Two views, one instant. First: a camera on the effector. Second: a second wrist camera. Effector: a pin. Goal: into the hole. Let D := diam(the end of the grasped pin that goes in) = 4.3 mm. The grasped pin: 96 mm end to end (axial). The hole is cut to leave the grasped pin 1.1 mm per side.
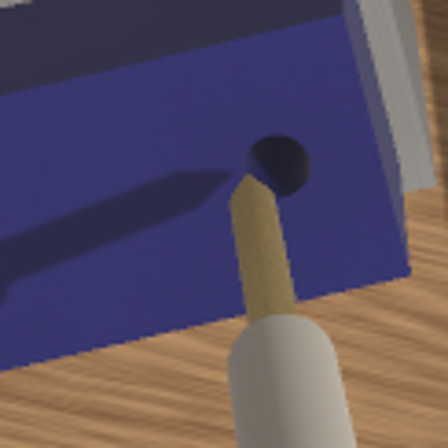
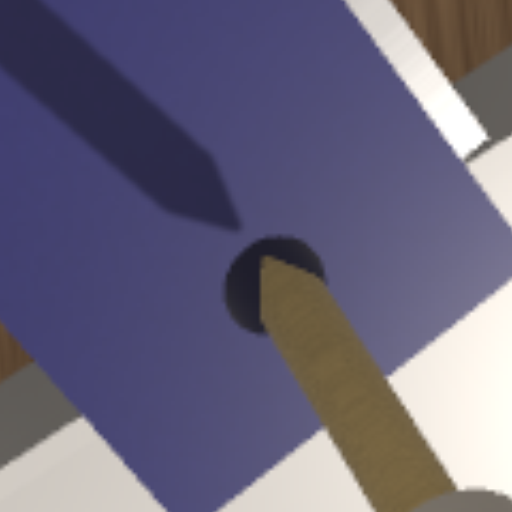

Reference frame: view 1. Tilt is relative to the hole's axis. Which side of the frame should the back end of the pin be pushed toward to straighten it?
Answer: Left
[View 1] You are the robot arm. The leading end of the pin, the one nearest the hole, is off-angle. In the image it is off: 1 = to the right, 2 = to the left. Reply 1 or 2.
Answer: 2
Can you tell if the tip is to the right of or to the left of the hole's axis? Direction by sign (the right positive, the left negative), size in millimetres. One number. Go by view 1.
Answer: -2.8
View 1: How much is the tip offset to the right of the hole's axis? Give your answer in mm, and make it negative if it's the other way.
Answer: -2.8
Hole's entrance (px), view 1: (277, 166)
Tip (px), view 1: (247, 176)
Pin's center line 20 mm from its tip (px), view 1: (264, 268)
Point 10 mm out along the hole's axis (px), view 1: (276, 210)
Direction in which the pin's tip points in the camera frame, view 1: [-0.11, -0.24, 0.96]
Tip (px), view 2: (266, 261)
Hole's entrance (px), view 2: (274, 286)
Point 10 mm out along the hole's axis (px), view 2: (310, 344)
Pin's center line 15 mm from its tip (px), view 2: (334, 369)
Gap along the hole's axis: 2.5 mm
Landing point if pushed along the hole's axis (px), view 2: (258, 247)
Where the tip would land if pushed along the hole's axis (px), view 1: (248, 166)
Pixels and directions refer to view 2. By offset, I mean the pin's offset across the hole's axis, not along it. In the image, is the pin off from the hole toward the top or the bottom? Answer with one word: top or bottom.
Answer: top
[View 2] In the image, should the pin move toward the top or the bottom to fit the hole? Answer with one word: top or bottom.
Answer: bottom
